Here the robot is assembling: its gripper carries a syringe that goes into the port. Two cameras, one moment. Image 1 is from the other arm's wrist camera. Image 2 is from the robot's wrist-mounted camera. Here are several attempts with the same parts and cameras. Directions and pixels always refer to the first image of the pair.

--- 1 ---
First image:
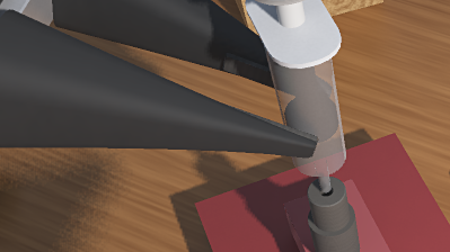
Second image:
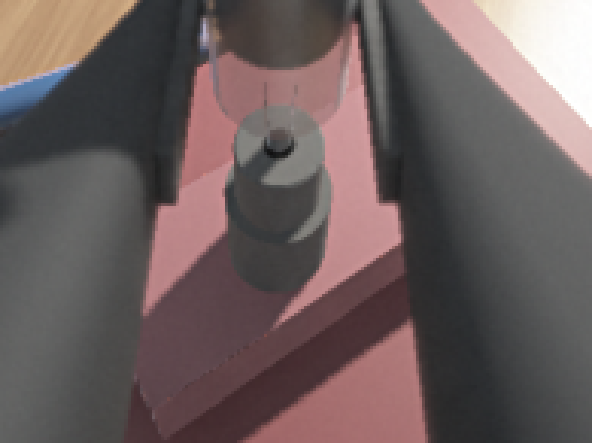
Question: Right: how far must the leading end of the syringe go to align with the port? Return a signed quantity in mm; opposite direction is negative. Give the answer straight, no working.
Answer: 0
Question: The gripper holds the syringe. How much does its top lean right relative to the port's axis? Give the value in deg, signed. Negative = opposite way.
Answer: 0
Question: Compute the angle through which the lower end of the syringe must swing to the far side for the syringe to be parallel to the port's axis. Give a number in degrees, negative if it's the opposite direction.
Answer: 0
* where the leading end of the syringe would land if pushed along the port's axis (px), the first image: (326, 190)

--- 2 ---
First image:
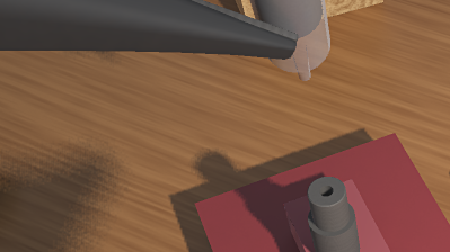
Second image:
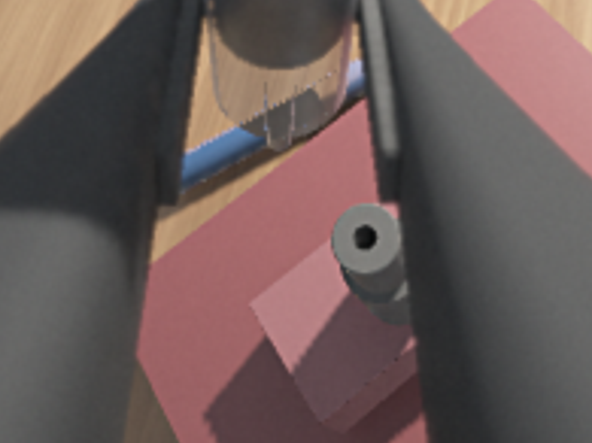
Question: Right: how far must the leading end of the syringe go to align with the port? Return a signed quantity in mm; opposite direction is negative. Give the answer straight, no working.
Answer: 0
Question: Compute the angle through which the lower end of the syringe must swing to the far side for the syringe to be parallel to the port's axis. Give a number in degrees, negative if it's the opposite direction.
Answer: -18
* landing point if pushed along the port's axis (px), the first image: (326, 187)

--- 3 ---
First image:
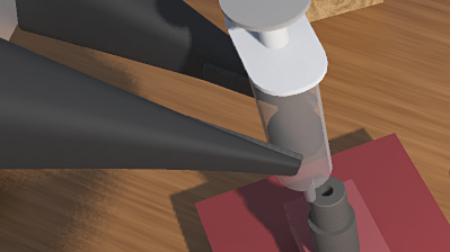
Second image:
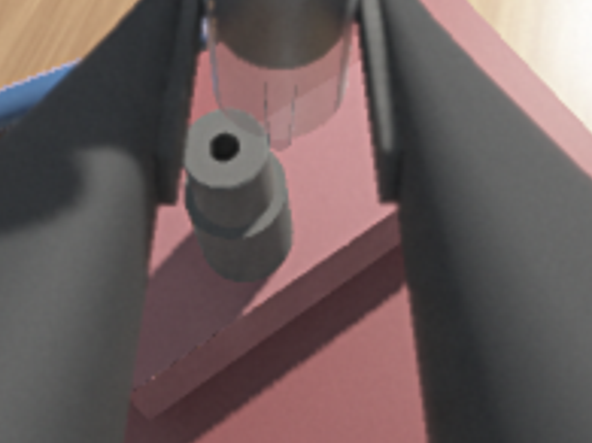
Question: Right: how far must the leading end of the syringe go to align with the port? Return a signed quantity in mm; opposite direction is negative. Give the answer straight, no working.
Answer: +6
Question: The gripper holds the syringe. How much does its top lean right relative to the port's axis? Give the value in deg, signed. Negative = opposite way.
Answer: 0
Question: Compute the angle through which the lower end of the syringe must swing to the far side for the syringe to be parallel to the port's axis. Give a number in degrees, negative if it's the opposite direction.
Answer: -4
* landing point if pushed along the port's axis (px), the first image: (313, 210)
